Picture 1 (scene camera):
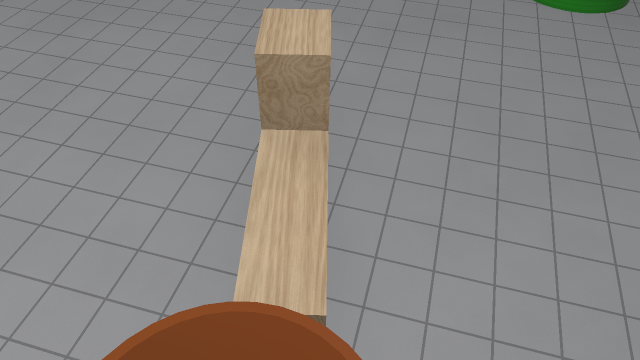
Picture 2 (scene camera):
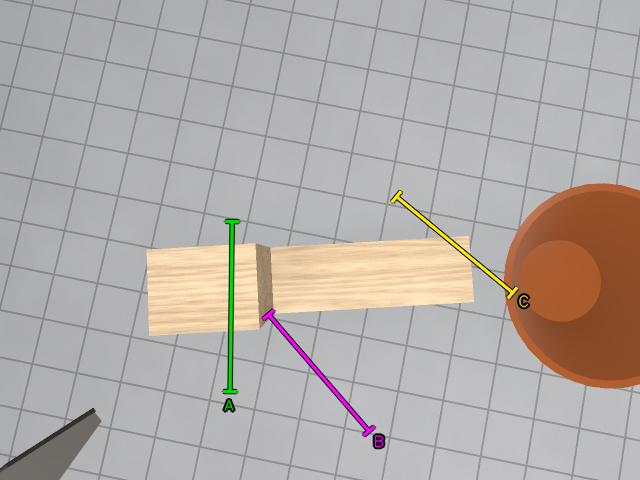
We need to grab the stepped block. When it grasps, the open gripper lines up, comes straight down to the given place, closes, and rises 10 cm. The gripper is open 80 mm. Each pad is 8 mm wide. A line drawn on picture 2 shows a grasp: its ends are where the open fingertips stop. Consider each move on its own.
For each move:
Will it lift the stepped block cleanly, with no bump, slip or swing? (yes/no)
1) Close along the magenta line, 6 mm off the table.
no
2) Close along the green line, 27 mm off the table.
yes
